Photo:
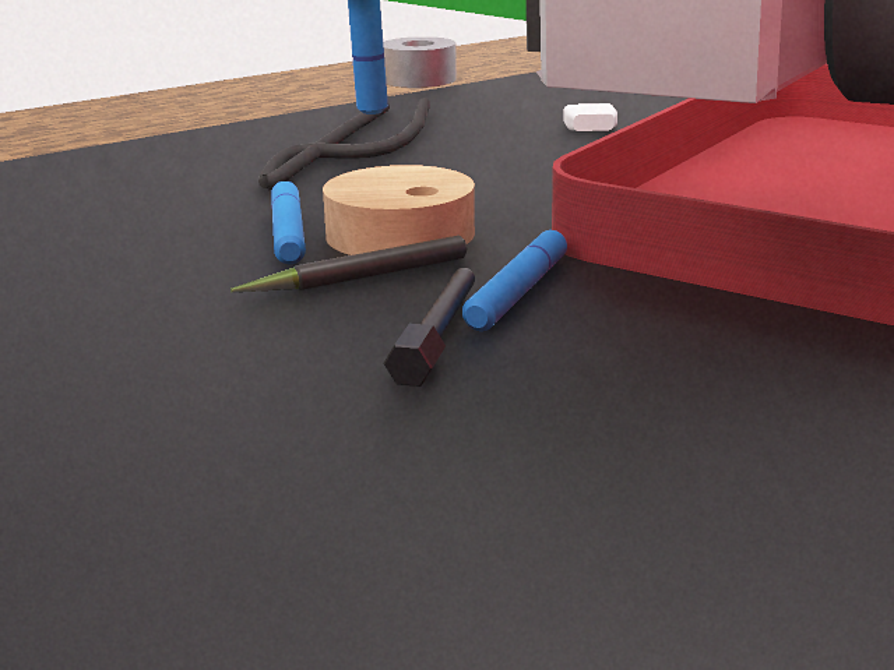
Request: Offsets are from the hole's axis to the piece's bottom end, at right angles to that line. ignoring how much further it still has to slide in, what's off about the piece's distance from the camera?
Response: it's too close

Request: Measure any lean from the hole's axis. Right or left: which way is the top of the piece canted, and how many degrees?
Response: Left, 2 degrees

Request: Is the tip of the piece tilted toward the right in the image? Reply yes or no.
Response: yes

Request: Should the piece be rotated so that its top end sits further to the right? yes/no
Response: yes

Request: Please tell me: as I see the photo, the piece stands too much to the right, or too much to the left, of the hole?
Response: Too much to the left

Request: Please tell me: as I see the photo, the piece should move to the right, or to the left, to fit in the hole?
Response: To the right
